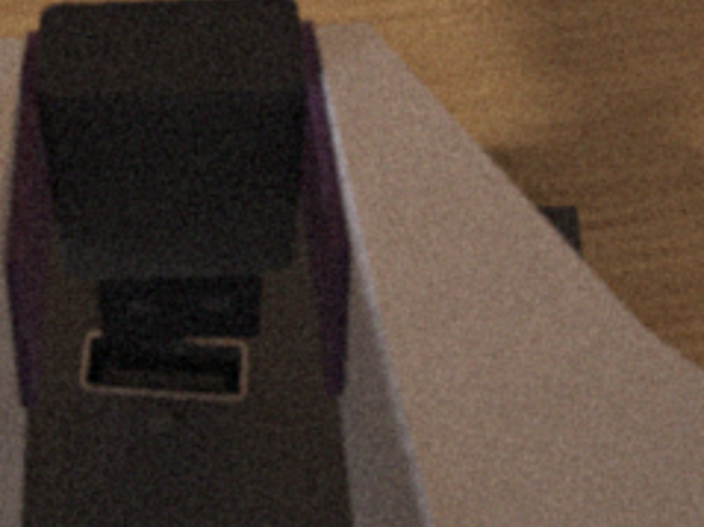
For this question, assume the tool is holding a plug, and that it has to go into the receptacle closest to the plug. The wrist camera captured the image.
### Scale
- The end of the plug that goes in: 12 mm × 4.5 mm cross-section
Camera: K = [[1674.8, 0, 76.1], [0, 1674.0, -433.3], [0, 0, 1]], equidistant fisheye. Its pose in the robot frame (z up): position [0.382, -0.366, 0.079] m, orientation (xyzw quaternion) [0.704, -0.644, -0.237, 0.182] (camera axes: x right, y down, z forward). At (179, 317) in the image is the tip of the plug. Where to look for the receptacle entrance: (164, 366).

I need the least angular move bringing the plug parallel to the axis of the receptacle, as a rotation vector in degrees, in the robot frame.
[0, 0, -4]
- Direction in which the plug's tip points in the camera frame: [0.06, 0.83, 0.55]
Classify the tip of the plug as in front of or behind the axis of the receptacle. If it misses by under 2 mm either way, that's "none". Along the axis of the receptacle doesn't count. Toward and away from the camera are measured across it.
none
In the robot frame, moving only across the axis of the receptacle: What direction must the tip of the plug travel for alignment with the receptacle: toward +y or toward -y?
+y
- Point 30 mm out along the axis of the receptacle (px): (184, 154)
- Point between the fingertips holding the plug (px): (172, 96)
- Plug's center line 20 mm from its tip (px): (174, 169)
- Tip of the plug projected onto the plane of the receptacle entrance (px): (175, 362)
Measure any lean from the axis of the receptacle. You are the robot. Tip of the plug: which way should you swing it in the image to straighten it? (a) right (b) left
b
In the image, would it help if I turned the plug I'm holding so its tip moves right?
No
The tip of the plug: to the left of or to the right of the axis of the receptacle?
Right
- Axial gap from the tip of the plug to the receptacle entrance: 7 mm
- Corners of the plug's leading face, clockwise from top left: (101, 296), (256, 289), (260, 338), (101, 345)
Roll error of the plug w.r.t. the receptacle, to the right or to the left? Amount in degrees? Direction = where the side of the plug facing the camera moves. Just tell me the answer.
Right, 5.1°
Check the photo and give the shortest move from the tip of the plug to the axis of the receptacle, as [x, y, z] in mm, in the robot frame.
[0.0, 0.8, 0.4]
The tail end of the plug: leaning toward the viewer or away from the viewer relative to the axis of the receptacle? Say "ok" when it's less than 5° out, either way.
ok
